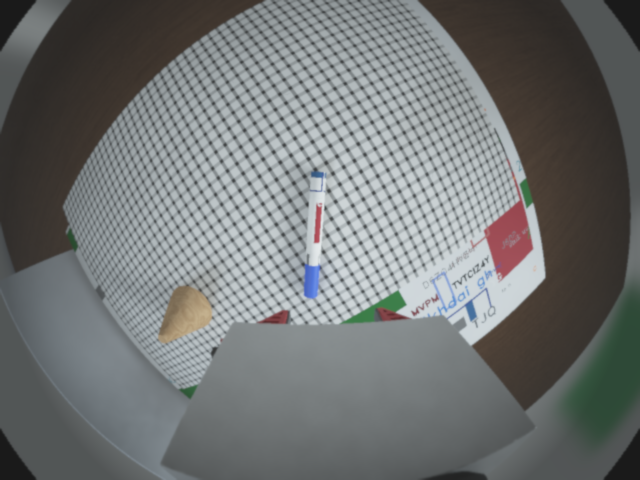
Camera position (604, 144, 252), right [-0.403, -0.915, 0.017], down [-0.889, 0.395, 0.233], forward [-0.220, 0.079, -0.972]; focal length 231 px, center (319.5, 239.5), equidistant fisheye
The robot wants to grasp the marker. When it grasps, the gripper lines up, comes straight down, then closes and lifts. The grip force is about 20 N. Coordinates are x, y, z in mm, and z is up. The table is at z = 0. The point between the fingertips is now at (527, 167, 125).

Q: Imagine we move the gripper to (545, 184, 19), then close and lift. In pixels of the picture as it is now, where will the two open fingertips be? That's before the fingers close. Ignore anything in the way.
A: (279, 253) and (329, 252)

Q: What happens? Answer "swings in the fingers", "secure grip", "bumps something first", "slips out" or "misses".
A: misses
